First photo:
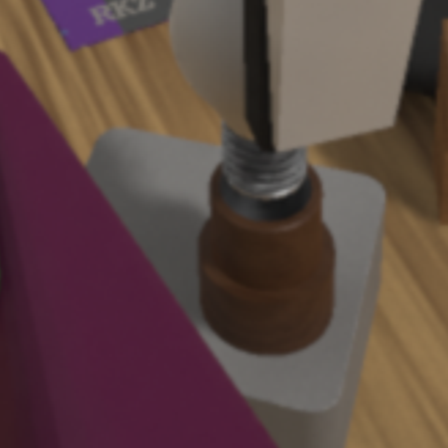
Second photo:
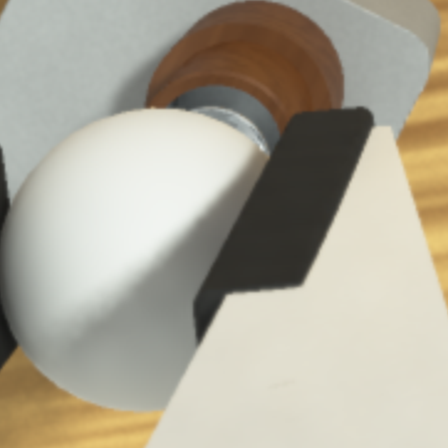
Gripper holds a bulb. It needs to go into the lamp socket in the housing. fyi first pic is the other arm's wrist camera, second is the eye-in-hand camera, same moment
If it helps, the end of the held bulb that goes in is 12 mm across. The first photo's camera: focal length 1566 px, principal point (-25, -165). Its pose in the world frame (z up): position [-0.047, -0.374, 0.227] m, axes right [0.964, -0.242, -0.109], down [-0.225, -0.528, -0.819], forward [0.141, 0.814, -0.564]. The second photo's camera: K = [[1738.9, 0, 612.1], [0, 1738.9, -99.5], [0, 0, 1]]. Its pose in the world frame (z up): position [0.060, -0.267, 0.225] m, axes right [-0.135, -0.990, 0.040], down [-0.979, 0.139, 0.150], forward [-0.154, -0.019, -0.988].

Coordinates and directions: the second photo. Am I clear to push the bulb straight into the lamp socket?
Yes. It's lined up and straight, so guide it straight in.
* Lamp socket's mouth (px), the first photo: (265, 186)
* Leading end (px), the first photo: (264, 169)
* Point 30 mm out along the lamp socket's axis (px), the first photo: (264, 29)
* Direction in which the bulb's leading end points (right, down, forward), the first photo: [0.11, 0.82, 0.57]
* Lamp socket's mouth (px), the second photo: (216, 148)
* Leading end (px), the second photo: (212, 162)
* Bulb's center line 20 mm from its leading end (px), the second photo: (170, 230)
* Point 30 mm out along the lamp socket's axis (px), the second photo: (150, 252)
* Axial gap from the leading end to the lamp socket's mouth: 4 mm
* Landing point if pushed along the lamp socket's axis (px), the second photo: (219, 150)
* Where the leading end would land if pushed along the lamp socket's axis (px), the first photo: (264, 188)
